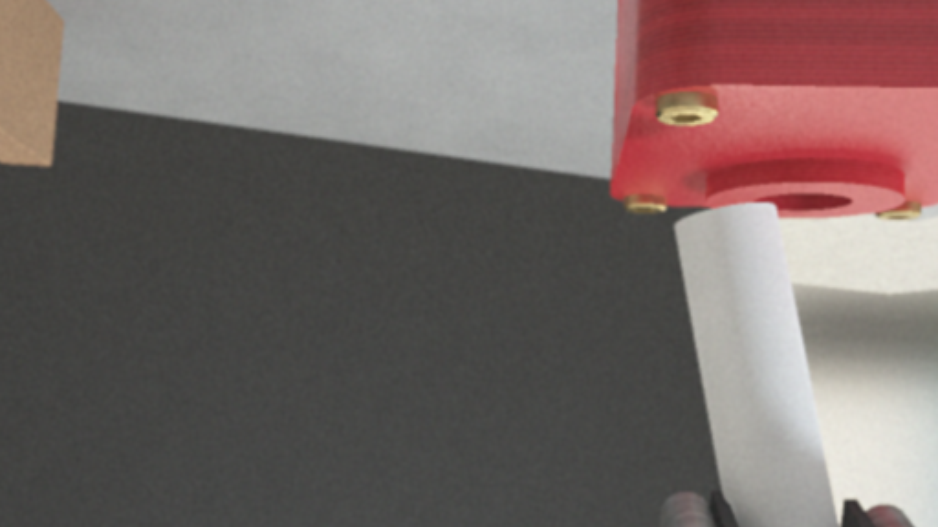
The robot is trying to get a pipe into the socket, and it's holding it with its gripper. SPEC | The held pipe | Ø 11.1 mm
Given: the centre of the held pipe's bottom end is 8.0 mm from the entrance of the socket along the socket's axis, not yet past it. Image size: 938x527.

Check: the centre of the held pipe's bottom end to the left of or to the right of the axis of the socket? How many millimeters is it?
9 mm left

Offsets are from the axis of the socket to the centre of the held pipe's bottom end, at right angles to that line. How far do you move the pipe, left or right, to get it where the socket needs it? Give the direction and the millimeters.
9 mm right

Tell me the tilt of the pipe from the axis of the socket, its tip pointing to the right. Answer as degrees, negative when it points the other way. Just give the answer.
-11.4

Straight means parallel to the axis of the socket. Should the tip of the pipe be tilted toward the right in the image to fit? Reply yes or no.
yes

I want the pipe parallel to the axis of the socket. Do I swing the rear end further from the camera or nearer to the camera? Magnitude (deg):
1.3° further

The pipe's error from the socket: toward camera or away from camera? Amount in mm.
Toward camera, 33 mm.
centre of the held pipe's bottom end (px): (724, 217)
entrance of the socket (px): (802, 202)
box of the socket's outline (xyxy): [753, 192, 852, 211]
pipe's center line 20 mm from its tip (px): (758, 394)
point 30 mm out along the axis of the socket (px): (798, 417)
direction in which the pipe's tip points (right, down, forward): [-0.13, -0.97, 0.18]
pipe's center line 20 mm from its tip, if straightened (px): (720, 396)
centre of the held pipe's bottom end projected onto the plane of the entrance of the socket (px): (726, 147)
